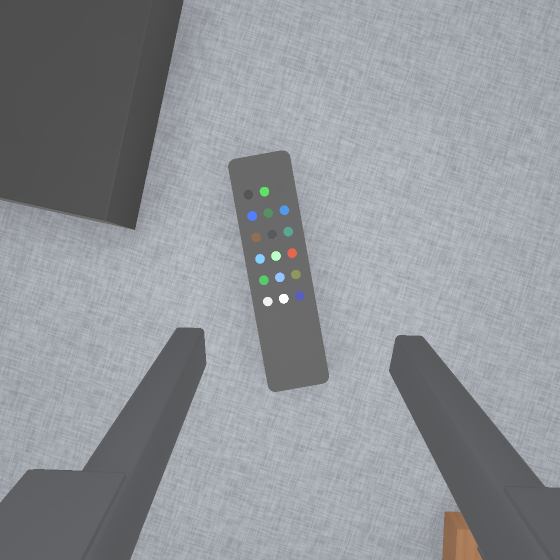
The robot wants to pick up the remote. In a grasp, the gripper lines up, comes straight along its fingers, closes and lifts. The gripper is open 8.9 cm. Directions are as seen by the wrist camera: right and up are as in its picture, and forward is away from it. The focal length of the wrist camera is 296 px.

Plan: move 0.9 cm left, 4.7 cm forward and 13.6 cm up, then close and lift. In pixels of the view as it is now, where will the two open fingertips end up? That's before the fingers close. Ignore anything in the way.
(209, 117) and (349, 122)

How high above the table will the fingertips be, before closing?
4.7 cm

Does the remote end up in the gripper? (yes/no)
no

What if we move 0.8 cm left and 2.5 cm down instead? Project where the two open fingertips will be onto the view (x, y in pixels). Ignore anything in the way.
(188, 401) and (375, 407)

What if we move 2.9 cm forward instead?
(218, 336) and (372, 341)

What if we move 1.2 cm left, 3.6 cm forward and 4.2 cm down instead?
(200, 403) and (348, 408)

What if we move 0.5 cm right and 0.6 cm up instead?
(215, 336) and (402, 343)

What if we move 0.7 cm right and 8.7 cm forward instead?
(242, 321) and (357, 325)

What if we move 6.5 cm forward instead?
(228, 326) and (356, 331)

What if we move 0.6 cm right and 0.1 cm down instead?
(218, 349) and (405, 356)

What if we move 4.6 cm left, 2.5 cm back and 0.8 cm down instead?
(71, 382) and (298, 390)
